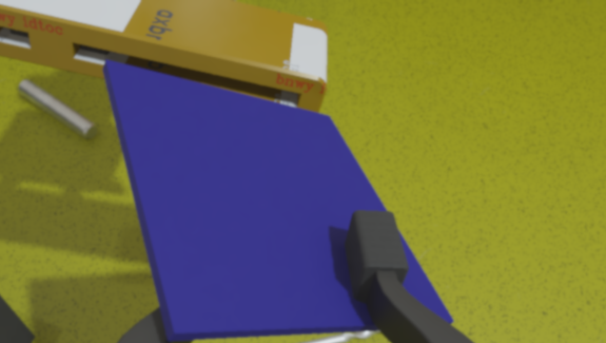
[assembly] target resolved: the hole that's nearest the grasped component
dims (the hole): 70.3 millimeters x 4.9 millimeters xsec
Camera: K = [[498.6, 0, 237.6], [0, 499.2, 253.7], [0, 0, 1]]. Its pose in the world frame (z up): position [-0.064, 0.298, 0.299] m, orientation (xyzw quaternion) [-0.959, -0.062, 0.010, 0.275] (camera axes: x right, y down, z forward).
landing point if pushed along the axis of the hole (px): (238,58)
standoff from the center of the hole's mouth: 19.6 mm

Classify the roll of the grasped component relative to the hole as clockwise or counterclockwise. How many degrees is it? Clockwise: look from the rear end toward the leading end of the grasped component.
clockwise, 17°

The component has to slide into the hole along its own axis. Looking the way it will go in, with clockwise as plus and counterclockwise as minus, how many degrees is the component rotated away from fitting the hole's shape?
+17°
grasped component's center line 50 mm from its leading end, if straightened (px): (197,230)
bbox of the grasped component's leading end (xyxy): [103, 59, 328, 122]
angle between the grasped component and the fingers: 21°
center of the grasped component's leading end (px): (230,95)

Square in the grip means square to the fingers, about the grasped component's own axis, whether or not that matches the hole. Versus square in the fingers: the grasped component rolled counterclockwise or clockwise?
clockwise
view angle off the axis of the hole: 32°

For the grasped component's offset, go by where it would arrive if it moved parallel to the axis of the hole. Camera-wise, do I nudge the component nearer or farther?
farther

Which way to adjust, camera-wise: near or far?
Far.

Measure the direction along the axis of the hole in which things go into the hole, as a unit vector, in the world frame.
[0.00, 0.99, -0.15]

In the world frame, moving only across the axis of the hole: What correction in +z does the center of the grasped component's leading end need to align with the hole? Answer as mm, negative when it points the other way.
-7.2

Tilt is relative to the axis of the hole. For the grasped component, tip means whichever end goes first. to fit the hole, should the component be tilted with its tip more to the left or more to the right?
right

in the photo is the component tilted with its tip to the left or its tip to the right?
left
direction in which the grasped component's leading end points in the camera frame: [-0.29, -0.79, 0.54]
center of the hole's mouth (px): (187,76)
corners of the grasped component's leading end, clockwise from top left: (106,59), (328,115), (323,122), (103,69)

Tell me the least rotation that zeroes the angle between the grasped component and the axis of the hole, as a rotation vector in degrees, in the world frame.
[-5, -4, -24]
